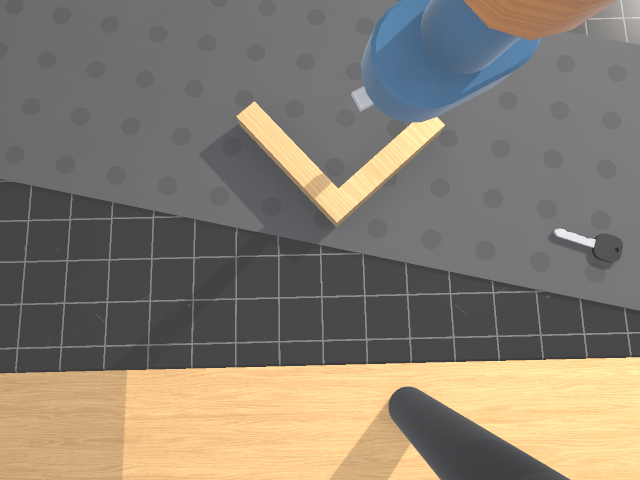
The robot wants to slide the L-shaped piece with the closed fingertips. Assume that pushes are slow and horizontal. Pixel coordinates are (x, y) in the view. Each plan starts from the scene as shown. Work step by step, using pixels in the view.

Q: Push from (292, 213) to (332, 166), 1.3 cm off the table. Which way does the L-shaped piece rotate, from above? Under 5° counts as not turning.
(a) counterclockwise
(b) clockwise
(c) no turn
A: Center of mass: (338, 162)
Looking along the push, its line passes 0.1 cm left of the center of mass.
That leaves almost no lever to turn it.
Answer: c

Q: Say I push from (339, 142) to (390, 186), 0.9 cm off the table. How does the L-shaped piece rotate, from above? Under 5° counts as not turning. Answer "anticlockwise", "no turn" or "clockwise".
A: Center of mass: (338, 162)
Looking along the push, its line passes 1.3 cm left of the center of mass.
Pushing on the left turns it clockwise.
Answer: clockwise

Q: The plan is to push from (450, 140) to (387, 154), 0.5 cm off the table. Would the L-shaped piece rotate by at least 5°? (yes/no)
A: Center of mass: (338, 162)
Looking along the push, its line passes 0.1 cm left of the center of mass.
The fingertip meets that side 61° from head-on, so it slides along it, and the force ends up right of the center of mass.
That turns it counterclockwise.
Answer: yes

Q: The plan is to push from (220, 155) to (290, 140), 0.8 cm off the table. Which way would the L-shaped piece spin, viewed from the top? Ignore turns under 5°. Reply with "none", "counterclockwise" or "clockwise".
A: Center of mass: (338, 162)
Looking along the push, its line passes 2.7 cm left of the center of mass.
Pushing on the left turns it clockwise.
Answer: clockwise

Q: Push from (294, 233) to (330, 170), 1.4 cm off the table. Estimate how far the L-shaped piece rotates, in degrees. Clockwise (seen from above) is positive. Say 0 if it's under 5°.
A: Center of mass: (338, 162)
Looking along the push, its line passes 0.2 cm left of the center of mass.
That leaves almost no lever to turn it.
Answer: 0
